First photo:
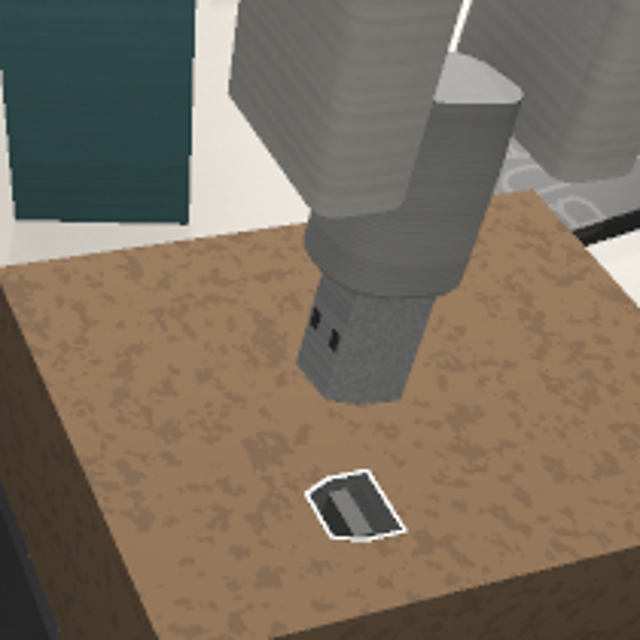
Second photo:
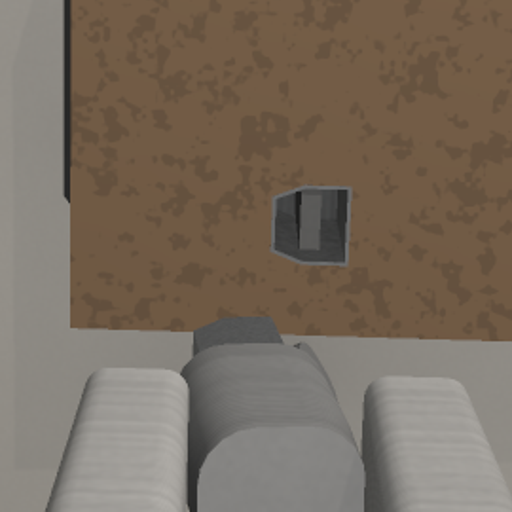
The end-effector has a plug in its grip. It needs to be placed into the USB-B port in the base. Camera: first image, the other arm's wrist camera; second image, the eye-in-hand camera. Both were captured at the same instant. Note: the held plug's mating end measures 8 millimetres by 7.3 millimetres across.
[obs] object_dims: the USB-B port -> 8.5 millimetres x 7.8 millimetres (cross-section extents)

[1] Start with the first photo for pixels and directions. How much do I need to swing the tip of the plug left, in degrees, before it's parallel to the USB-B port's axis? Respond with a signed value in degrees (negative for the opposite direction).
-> 0
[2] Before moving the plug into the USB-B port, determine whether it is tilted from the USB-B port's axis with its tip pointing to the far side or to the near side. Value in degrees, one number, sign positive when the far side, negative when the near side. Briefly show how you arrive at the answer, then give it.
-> If it were straight, the plug would be seen about 48° from end-on
It's seen about 59° from end-on
Its rear end leans 59 - 48 = 11° to the far side, so its tip points to the near side
Final answer: -11
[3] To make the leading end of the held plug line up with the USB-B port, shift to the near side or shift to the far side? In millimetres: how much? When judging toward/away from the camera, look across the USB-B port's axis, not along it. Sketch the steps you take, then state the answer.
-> The first photo: tip at [343, 380], USB-B port at [352, 507]
The second photo: tip at [231, 358], USB-B port at [310, 225]
Let g be the gap along the axis, d the offset away from the first photo's camera, and s the offset to the right in the first photo
s ≈ -4.6 mm
In the first photo it looks 10.7 mm out along the axis: 0.69 g + 0.73 d + 0.02 s = 10.7
In the second photo it looks 11.1 mm out along the axis: 0.4 g - 0.6 d + 0.69 s = 11.1
Solving: g = 23.9 mm, d = -7.8 mm
Final answer: 7.8 mm to the far side
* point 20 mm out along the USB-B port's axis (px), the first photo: [398, 373]
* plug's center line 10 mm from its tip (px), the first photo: [373, 285]
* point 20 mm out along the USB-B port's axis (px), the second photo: [322, 309]
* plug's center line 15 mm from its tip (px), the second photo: [254, 422]
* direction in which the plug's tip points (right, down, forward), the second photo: [-0.10, -0.07, 0.99]
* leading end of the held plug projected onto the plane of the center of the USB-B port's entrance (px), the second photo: [231, 250]
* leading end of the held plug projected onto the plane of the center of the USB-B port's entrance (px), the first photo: [292, 546]
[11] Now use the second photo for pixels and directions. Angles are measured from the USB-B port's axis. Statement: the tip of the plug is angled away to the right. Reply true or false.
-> false
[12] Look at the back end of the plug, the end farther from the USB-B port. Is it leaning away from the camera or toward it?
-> Toward it
